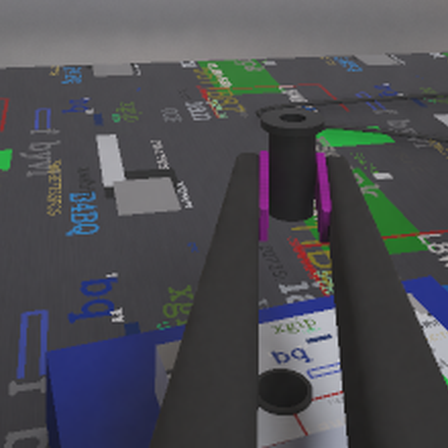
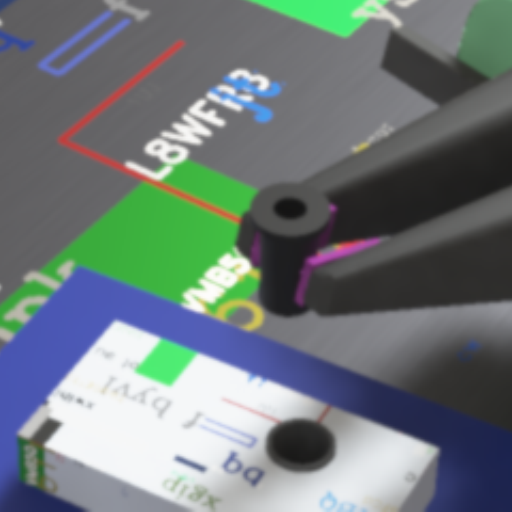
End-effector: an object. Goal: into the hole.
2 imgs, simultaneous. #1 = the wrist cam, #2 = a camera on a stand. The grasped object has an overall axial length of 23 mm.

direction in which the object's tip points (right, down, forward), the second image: [0.04, 0.81, 0.59]
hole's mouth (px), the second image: (300,443)
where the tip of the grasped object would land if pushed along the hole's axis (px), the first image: (282,373)
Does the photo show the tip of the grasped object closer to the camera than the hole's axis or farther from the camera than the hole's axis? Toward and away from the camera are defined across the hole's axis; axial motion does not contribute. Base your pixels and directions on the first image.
farther
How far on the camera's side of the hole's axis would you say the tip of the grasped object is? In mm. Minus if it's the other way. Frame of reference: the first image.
-5.5
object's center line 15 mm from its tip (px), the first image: (292,151)
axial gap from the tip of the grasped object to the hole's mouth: 43.3 mm
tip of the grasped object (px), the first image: (290,211)
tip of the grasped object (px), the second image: (287,297)
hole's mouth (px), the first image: (282,389)
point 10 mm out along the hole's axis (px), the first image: (284,351)
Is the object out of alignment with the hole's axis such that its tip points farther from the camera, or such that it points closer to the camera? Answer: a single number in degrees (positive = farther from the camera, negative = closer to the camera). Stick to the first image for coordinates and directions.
-1.8
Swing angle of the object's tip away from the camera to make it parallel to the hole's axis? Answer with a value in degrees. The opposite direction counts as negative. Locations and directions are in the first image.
1.8
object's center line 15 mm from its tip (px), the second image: (289,240)
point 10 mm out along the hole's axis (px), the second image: (302,408)
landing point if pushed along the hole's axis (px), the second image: (280,454)
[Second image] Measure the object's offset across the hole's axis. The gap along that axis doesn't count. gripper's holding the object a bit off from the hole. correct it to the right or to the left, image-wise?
to the right
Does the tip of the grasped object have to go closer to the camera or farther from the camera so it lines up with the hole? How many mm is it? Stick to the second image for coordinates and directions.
3.6 mm farther
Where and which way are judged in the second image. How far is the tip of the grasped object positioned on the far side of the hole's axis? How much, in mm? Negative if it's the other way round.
-3.6
